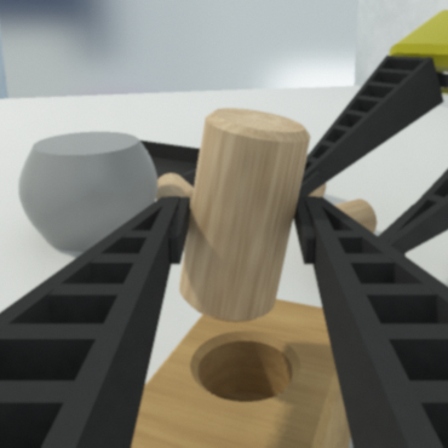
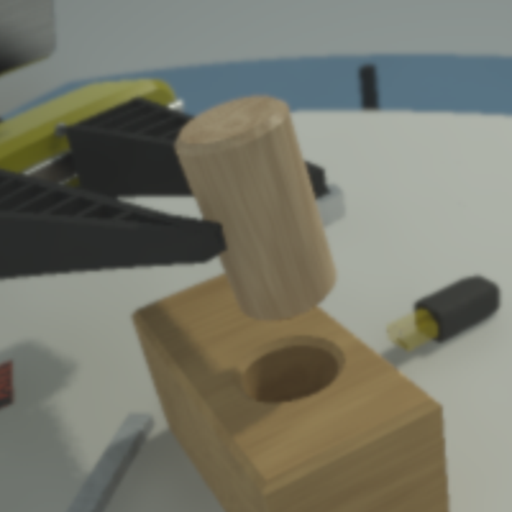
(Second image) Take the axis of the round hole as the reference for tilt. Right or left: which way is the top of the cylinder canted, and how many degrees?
Left, 8 degrees
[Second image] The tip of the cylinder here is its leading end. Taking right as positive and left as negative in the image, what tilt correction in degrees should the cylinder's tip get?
-8°
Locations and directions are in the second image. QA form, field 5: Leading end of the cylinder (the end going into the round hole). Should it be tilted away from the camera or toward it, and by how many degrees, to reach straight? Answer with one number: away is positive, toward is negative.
-6°
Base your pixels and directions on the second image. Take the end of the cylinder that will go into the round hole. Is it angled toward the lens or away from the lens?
Away from the lens
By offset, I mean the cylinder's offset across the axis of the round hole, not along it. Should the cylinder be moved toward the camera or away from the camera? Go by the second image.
toward the camera
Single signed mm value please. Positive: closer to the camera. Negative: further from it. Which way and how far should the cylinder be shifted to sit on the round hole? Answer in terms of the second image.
3.2
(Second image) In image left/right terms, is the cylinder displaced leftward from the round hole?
No
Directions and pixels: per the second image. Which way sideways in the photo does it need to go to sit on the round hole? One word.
left
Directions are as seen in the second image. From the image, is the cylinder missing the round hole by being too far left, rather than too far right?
No
